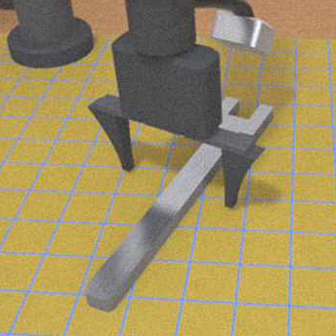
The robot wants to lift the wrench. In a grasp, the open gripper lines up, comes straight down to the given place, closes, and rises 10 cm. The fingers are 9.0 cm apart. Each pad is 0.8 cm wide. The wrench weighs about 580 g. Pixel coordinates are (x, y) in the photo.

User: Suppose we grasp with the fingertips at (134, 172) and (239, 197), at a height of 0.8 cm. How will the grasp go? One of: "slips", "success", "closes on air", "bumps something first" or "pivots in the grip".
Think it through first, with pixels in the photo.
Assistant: Way in: clear.
The fingers overlap it by 0.4 cm from their tips.
Width at the pads: 2.0 cm
Once gripped, the pads press on it head-on.
Weight: about 580 g
Center of mass: (193, 179), 1.1 cm horizontally from the middle of where it's gripped
The pads can hold that.
Answer: success
